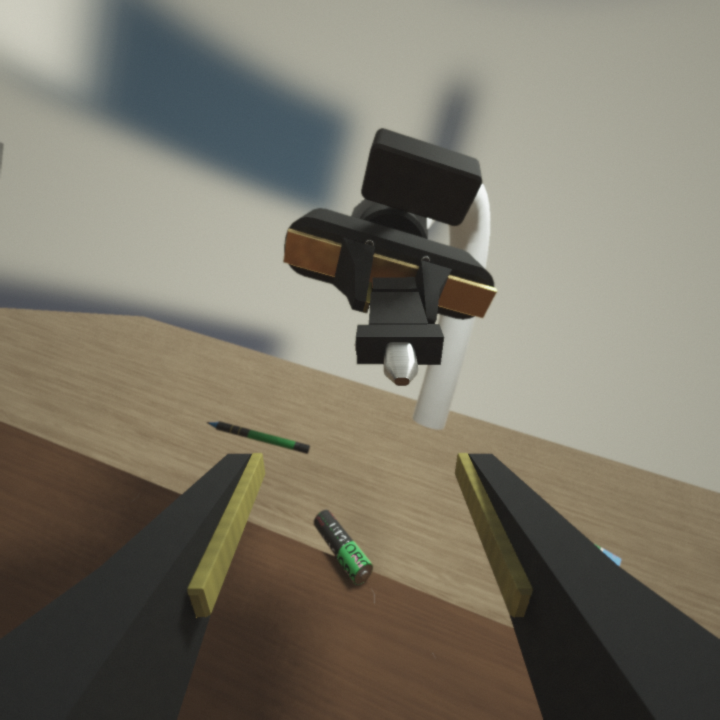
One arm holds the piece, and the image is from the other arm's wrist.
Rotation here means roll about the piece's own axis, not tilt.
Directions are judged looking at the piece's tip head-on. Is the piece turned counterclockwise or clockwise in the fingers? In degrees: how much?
17° counterclockwise

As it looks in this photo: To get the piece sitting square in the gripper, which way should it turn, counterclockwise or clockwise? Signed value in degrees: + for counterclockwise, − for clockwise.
-17

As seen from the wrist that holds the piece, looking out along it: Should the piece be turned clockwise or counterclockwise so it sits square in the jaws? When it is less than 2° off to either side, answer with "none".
Counterclockwise
